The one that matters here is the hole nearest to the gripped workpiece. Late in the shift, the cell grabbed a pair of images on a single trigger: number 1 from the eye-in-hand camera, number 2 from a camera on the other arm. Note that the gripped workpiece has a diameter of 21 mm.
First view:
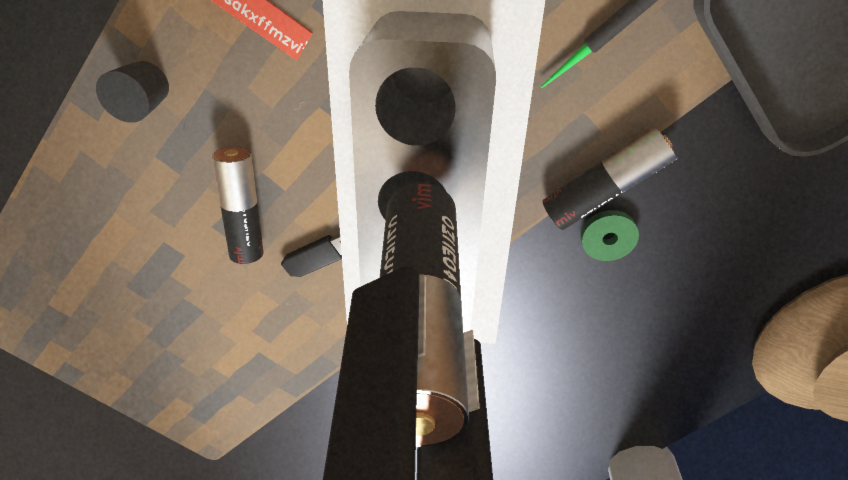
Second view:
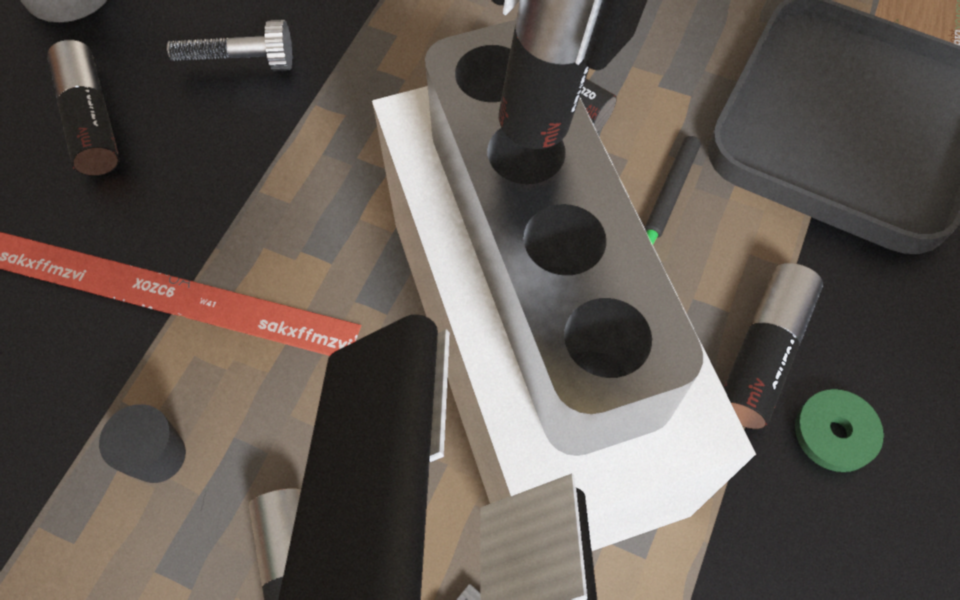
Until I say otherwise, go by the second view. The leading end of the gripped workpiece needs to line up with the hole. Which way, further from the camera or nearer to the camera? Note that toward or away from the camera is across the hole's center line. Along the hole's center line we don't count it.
nearer
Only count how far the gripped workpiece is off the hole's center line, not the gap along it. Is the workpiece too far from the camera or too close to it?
Too far from the camera, by 4.5 mm.
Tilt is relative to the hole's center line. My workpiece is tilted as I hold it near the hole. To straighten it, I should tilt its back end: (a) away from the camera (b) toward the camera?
a
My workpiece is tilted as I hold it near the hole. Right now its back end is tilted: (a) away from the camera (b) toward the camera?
b
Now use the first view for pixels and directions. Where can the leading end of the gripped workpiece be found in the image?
(421, 210)
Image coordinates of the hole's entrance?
(413, 203)
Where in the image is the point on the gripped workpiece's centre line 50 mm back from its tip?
(418, 341)
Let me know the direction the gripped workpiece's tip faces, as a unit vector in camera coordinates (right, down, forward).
[0.01, -0.64, 0.77]
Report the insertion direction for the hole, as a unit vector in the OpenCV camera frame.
[0.07, -0.56, 0.83]
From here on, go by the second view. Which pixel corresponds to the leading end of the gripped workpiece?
(534, 118)
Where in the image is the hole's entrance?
(526, 151)
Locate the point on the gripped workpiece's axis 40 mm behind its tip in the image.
(558, 24)
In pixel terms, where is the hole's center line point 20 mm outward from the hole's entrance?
(529, 107)
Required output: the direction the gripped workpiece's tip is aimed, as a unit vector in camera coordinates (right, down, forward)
[-0.08, 0.36, 0.93]
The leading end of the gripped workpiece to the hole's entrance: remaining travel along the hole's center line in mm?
10.0 mm
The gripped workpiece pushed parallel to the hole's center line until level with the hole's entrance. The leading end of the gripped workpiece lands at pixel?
(532, 139)
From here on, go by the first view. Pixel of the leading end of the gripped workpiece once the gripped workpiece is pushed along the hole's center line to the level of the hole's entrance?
(423, 194)
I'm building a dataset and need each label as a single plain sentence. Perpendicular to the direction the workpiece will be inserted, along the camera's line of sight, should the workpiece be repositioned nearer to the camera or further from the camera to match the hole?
It should be repositioned further from the camera.
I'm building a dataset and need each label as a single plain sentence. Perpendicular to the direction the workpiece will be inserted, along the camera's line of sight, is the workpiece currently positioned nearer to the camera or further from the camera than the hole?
It is positioned nearer to the camera.
